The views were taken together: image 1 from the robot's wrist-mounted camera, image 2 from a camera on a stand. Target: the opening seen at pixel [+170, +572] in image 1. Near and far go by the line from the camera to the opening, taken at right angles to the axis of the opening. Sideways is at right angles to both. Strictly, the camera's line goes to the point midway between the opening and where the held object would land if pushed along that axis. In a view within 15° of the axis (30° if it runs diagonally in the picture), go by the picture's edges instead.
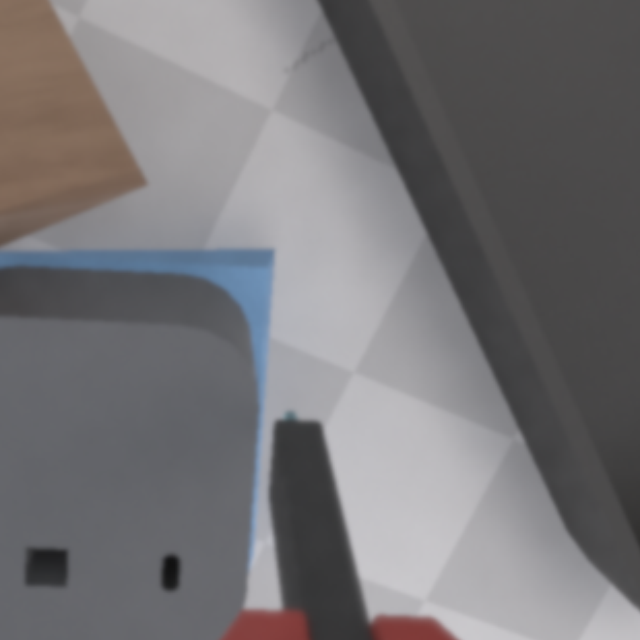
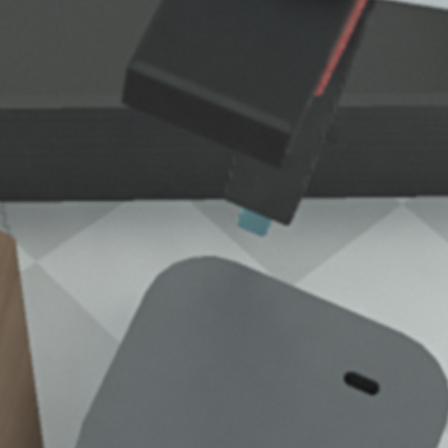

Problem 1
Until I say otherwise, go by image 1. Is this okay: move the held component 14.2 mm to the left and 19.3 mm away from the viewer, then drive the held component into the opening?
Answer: Yes. It's already straight, so go ahead.
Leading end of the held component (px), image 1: (289, 428)
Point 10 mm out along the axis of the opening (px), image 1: (169, 618)
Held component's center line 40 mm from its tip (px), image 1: (323, 622)
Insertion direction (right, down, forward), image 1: [-0.01, -0.27, 0.96]
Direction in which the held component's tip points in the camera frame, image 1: [-0.01, -0.27, 0.96]
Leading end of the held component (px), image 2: (252, 227)
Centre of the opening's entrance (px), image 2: (361, 383)
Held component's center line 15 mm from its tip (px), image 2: (270, 174)
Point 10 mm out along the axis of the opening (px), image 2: (378, 354)
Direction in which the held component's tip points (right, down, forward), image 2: [-0.01, 0.43, 0.90]
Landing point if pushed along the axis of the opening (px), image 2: (246, 244)
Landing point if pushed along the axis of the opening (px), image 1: (286, 410)
